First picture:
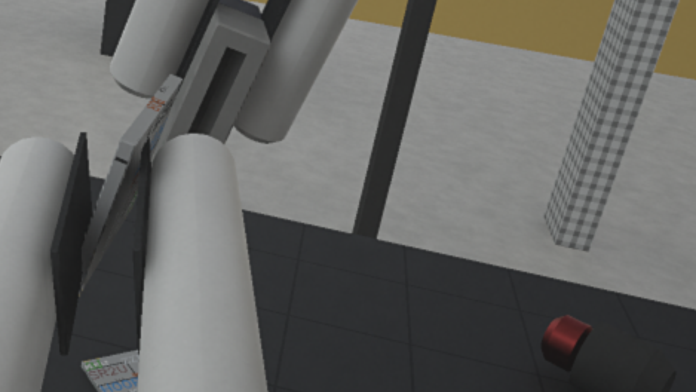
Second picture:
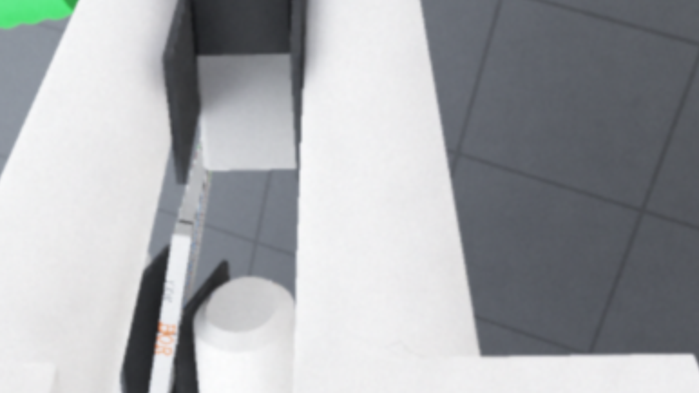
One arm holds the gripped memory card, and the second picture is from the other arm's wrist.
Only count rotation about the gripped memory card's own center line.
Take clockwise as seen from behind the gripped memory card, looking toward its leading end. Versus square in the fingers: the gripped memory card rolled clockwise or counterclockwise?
clockwise

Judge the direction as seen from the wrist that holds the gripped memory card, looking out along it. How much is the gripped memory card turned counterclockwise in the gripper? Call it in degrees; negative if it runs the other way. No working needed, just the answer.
-22

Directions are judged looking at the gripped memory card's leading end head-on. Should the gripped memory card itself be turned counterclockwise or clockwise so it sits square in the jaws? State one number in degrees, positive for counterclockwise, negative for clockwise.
-22

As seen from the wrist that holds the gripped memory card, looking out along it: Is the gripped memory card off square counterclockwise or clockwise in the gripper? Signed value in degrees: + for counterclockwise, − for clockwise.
-22
